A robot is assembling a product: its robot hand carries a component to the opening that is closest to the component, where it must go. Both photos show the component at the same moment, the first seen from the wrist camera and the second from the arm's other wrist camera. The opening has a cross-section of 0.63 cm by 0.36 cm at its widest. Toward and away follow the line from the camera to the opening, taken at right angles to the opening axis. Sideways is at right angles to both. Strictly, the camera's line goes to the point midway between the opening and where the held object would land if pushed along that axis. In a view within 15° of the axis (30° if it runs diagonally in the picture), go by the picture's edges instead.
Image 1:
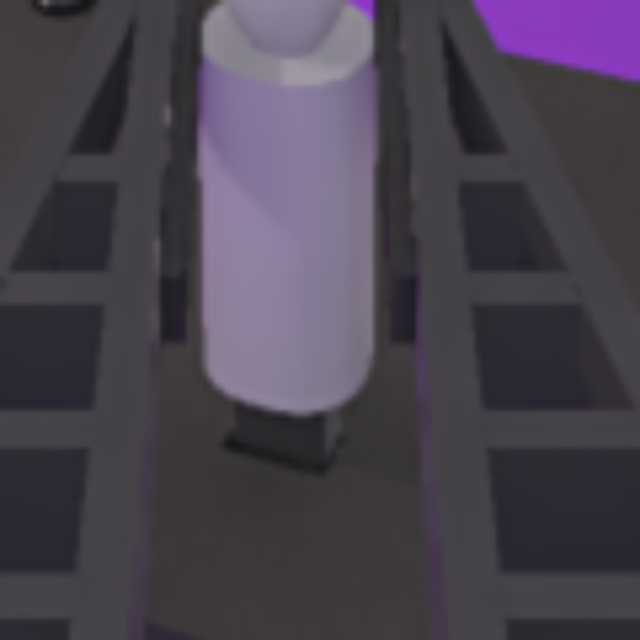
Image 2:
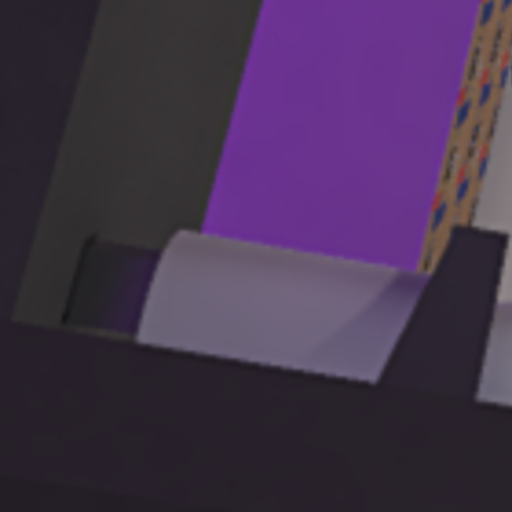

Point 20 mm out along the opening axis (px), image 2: (339, 322)
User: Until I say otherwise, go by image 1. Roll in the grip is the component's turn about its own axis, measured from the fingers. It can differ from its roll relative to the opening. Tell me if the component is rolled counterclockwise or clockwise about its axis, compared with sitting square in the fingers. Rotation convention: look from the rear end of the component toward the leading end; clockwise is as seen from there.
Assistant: Clockwise
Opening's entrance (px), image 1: (283, 440)
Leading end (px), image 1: (288, 437)
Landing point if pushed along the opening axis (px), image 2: (79, 280)
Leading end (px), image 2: (81, 280)
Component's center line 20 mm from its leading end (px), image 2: (341, 325)
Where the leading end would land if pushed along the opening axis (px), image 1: (288, 439)
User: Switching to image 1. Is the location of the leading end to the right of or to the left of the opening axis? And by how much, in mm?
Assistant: 0.3 mm right
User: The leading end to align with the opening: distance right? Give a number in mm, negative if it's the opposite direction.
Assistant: -0.3
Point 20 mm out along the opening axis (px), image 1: (283, 157)
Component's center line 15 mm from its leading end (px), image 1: (287, 228)
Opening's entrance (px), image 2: (80, 278)
